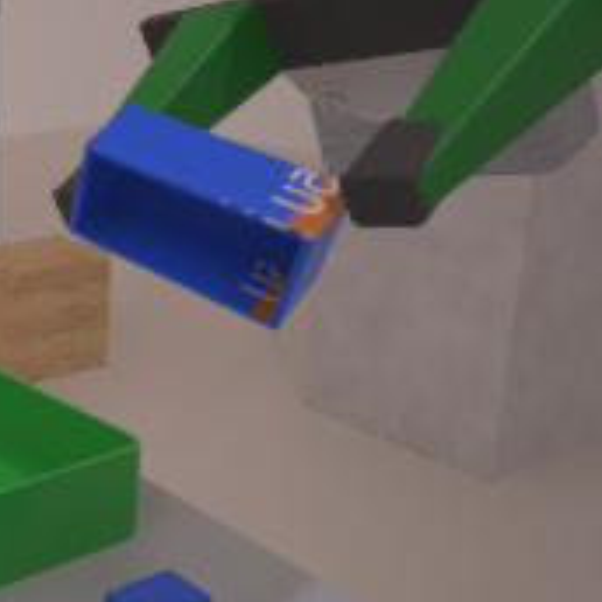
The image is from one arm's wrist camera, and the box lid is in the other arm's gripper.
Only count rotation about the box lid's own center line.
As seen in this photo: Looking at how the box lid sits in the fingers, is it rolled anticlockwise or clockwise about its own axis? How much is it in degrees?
31 degrees clockwise
